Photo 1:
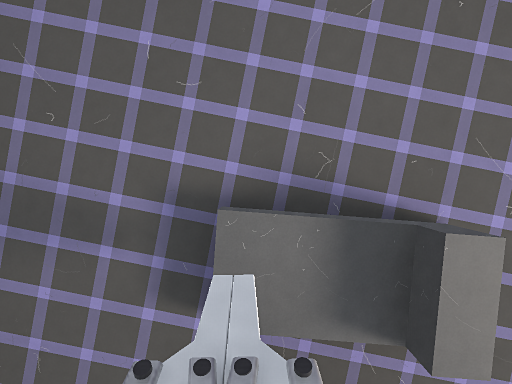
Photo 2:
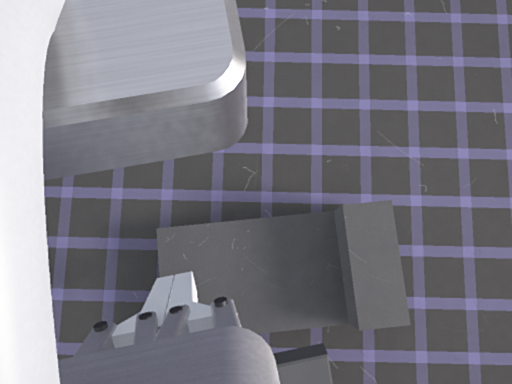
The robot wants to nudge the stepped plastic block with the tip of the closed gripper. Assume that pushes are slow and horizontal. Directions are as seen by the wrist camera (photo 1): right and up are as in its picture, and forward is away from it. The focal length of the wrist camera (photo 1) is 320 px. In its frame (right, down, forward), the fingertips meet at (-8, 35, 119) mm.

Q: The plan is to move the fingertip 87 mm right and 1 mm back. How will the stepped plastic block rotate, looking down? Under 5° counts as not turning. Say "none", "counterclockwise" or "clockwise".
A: none

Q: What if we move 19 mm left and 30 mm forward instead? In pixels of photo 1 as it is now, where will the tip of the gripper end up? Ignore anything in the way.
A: (197, 267)

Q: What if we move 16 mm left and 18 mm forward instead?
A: (200, 273)

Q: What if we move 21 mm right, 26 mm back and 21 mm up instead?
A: (298, 239)
